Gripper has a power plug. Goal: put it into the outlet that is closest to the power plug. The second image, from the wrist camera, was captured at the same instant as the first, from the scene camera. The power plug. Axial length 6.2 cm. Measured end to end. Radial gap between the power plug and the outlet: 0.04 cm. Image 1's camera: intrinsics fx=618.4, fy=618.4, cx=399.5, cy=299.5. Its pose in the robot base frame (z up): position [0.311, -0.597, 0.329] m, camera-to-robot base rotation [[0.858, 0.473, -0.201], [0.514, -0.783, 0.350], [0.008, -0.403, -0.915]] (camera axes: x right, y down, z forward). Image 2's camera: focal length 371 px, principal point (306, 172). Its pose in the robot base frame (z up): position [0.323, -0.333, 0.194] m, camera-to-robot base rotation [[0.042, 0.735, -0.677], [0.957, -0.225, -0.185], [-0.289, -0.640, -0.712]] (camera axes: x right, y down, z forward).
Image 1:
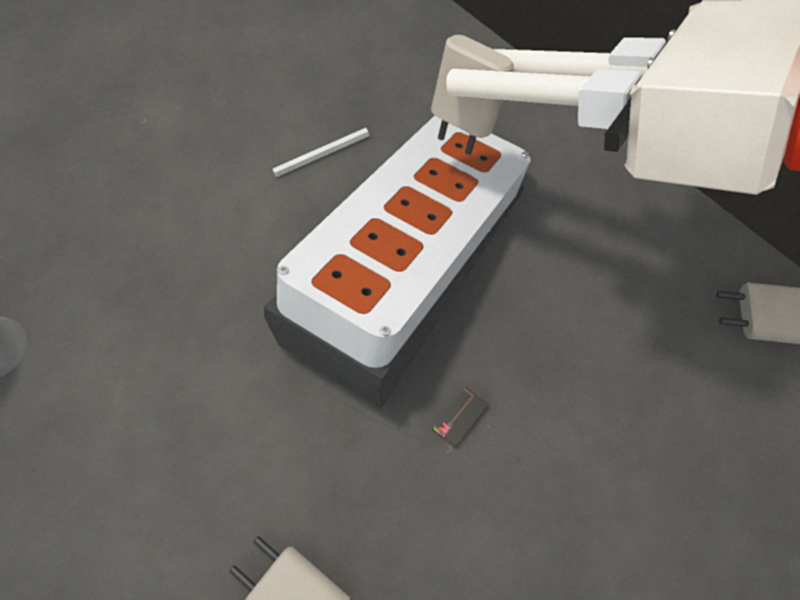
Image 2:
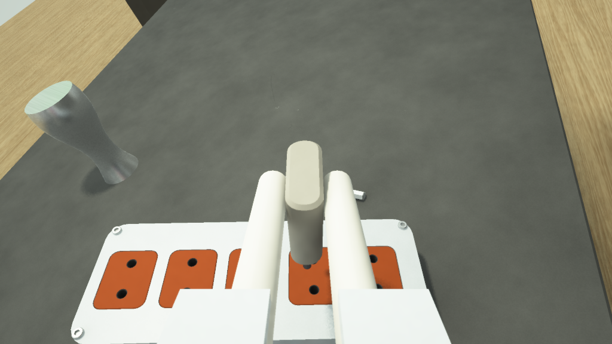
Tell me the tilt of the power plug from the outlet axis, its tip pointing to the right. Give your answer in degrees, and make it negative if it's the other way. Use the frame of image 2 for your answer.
1

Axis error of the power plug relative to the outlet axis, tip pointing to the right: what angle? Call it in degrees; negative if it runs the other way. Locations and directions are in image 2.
1

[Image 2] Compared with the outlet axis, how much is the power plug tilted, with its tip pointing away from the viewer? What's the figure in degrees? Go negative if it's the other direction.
0

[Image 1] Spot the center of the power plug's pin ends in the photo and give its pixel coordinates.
(454, 145)

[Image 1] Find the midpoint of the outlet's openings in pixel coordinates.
(446, 179)

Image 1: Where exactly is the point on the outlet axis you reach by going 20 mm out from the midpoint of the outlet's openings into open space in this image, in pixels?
(453, 154)

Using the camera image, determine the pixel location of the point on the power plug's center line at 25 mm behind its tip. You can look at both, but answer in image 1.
(463, 110)

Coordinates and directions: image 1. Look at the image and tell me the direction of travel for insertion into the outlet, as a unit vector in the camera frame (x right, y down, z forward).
[-0.16, 0.61, 0.78]

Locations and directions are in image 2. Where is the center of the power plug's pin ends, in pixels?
(307, 249)

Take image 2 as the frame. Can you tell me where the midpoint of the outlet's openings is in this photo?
(313, 274)

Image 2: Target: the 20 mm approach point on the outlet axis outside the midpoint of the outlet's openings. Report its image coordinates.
(314, 257)

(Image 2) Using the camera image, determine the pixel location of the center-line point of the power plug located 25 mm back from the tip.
(306, 222)

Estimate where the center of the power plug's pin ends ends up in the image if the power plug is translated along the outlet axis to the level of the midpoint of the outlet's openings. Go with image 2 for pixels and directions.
(307, 275)

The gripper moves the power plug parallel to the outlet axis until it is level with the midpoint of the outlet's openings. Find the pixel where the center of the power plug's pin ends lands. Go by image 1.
(443, 182)

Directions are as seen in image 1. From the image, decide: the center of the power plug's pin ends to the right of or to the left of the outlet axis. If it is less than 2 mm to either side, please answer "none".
none

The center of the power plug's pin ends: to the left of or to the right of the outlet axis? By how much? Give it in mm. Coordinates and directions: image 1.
0.9 mm left

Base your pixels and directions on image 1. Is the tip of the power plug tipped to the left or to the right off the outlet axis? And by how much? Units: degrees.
0°
